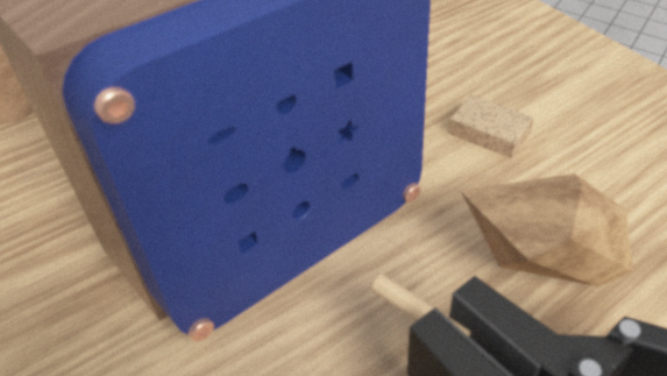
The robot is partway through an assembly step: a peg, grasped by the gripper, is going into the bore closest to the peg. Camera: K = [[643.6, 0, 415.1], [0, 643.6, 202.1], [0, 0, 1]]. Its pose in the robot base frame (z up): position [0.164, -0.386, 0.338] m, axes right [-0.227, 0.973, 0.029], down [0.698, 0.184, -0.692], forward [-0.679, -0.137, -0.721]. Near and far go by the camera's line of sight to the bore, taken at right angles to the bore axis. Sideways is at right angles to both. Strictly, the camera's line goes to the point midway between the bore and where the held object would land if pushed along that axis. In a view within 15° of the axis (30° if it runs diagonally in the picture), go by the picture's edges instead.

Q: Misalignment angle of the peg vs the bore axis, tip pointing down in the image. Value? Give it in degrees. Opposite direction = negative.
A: +7.6
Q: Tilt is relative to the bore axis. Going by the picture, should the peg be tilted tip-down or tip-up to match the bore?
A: tip-up
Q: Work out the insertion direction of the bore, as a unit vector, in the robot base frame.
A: [-0.55, -0.83, 0.00]
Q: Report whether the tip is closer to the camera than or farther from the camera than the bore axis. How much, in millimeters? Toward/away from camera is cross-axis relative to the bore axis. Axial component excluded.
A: 0.5 mm farther
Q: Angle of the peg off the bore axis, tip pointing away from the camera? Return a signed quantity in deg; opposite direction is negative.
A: -1.8
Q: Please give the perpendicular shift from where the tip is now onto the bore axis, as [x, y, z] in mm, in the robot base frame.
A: [-0.3, 0.2, 0.7]
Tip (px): (378, 283)
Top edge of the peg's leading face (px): (384, 274)
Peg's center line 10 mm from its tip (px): (408, 303)
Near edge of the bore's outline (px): (297, 206)
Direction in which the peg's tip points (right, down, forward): [-0.78, -0.45, 0.44]
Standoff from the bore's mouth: 33.5 mm
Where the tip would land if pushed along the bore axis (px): (300, 213)
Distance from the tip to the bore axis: 0.8 mm
